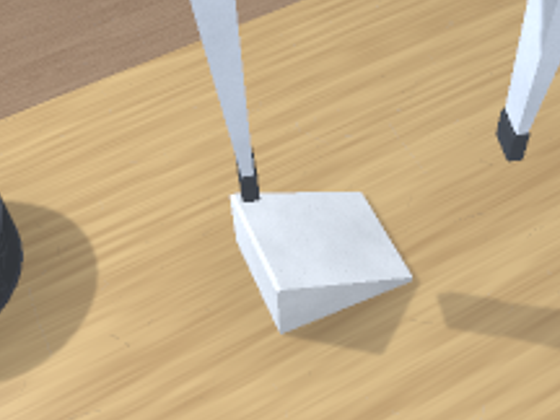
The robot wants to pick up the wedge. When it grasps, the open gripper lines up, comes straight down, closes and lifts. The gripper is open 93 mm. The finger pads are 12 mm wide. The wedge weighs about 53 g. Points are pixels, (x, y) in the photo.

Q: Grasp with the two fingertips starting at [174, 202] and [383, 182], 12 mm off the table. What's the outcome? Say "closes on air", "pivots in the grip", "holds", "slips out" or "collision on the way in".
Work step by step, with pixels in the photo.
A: Way in: clear.
The fingers overlap it by 6 mm from their tips.
They meet a corner or a slope.
That's too steep for friction to hold.
Answer: slips out
